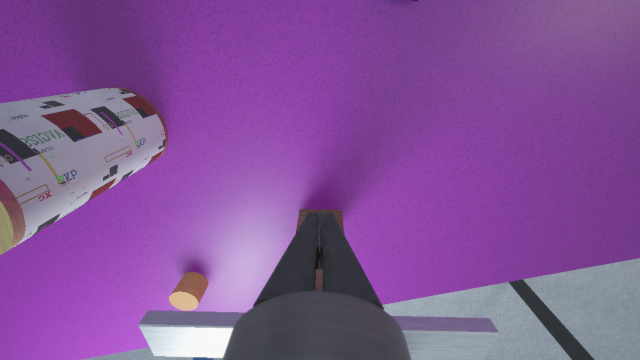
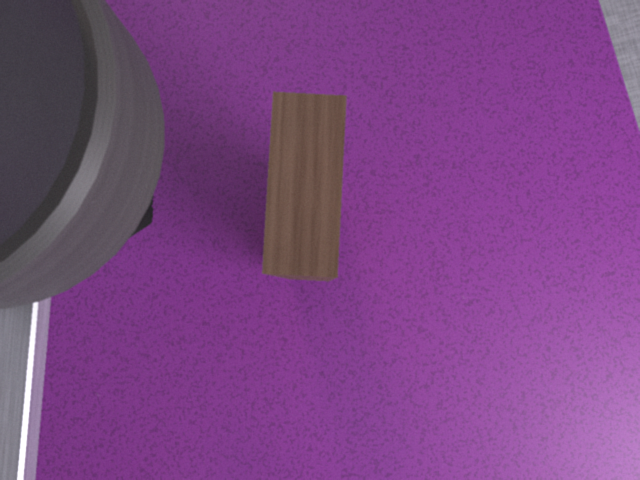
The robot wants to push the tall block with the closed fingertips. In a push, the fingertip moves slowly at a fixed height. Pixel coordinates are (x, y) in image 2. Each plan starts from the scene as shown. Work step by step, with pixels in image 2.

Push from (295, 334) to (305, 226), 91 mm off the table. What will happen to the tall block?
Center of mass: (309, 215)
The push is 91 mm up, and the edge of the base is 21 mm past the center of mass.
Tipping takes table friction over about 0.2, and most tables have more.
Answer: It starts to tip over.

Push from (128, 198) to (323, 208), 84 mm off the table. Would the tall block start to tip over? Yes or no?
Center of mass: (309, 215)
The push is 84 mm up, and the edge of the base is 9 mm past the center of mass.
Tipping takes table friction over about 0.1, and most tables have more.
Answer: Yes
